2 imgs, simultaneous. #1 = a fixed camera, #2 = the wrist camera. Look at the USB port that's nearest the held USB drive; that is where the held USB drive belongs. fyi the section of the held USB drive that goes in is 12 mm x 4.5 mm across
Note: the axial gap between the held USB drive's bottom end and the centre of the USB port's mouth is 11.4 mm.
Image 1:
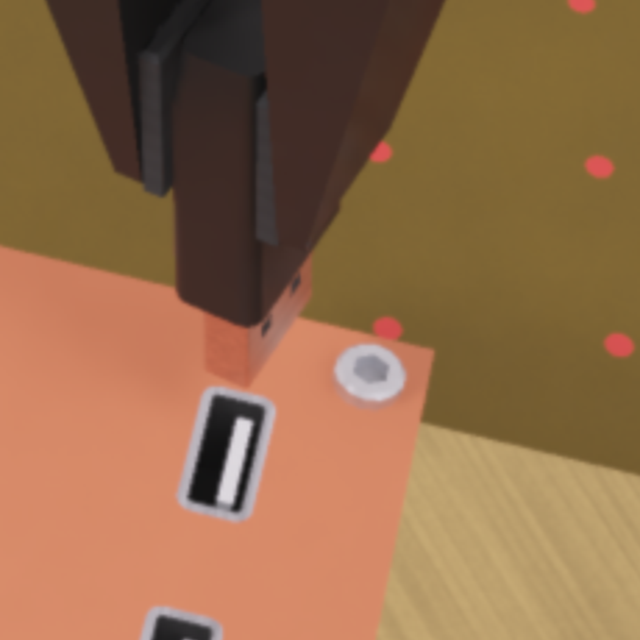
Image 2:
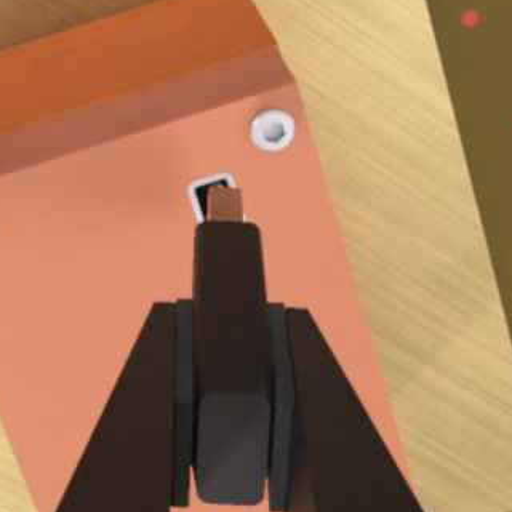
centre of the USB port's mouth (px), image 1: (226, 453)
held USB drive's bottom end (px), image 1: (258, 334)
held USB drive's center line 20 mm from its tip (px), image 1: (259, 192)
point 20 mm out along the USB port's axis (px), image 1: (260, 322)
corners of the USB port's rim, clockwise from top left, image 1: (212, 392), (267, 406), (241, 515), (185, 501)
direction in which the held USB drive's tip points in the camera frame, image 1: [0.10, 0.56, 0.82]
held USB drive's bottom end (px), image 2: (223, 224)
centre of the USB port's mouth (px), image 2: (221, 219)
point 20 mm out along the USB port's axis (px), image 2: (243, 289)
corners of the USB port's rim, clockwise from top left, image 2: (192, 187), (226, 177), (249, 249), (216, 260)
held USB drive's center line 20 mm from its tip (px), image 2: (227, 313)
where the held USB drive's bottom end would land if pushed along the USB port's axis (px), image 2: (211, 187)
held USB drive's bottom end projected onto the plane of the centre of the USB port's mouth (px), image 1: (238, 407)
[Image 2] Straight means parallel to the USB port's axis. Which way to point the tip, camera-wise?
Away from the camera.
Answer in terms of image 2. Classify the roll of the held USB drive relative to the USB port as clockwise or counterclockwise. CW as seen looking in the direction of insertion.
clockwise
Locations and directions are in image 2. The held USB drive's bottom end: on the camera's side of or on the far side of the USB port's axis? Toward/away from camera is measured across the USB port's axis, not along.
camera's side
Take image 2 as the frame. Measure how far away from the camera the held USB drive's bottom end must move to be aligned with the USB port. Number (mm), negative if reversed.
5.4
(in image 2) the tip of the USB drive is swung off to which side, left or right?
right
